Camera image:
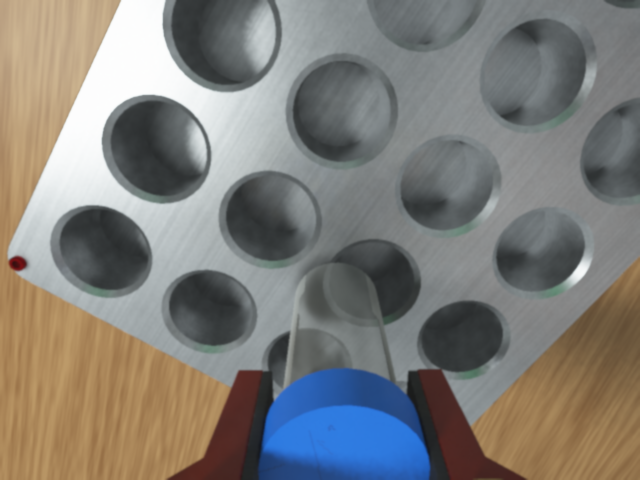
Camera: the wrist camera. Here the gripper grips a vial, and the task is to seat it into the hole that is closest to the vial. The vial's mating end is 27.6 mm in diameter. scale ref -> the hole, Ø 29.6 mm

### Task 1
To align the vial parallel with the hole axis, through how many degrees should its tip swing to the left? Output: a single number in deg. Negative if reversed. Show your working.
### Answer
Tip at (336, 298)
50 mm back along its center line: (340, 399)
If it were straight, that would be at (340, 399)
The difference has a component of 0.0 px to the left
At about 4.21 px/mm, that's 0.0 / 4.21 = 0.0 mm
Its tail end leans asin(0.0 / 50) = 0° that way
Answer: 0

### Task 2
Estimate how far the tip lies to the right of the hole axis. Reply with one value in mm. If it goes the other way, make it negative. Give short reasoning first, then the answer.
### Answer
Tip at (336, 298), hole at (372, 284)
Gap along the axis ≈ 3.3 mm
Pushed straight in, it lands at (335, 294)
Its miss has a component of 37.2 px to the left
Scale that way ≈ 2.91 px/mm
Offset = 37.2 / 2.91 = 12.8 mm
Answer: -12.8

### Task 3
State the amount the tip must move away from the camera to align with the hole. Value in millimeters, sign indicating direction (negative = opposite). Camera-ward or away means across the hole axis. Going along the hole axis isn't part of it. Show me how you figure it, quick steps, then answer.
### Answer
Tip at (336, 298), hole at (372, 284)
Gap along the axis ≈ 3.3 mm
Pushed straight in, it lands at (335, 294)
Its miss has a component of 5.1 px further from the camera
Scale that way ≈ 2.6 px/mm
Offset = 5.1 / 2.6 = 2.0 mm
Answer: -2.0

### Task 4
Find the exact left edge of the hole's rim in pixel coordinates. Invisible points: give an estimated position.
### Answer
(329, 290)

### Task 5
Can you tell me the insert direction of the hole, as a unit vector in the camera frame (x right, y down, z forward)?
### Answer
[0.00, -0.36, 0.93]

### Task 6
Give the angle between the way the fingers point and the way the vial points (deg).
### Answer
0°

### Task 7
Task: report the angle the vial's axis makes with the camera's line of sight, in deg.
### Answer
28°

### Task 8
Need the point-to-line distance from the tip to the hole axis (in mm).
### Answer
12.9 mm
